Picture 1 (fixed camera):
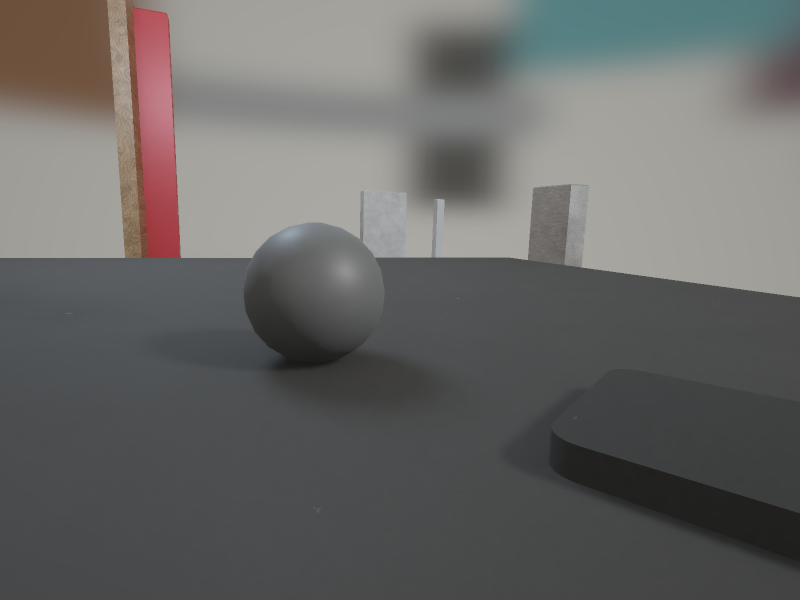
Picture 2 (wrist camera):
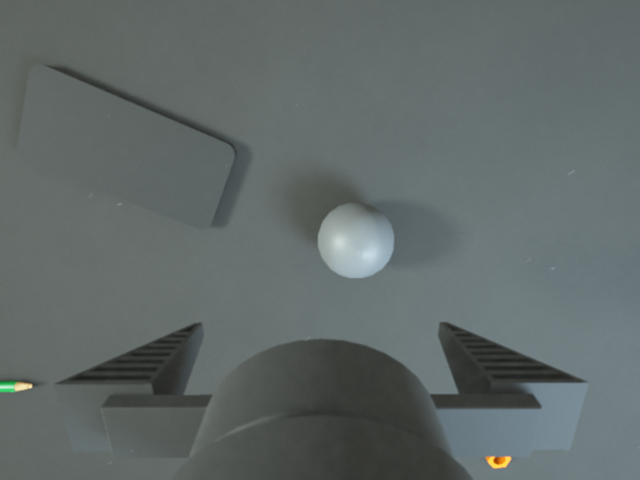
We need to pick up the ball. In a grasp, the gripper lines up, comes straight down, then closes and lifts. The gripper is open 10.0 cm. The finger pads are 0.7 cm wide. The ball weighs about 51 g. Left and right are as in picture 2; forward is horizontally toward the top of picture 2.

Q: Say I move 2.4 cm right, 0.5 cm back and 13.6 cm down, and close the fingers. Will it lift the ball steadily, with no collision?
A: Yes.
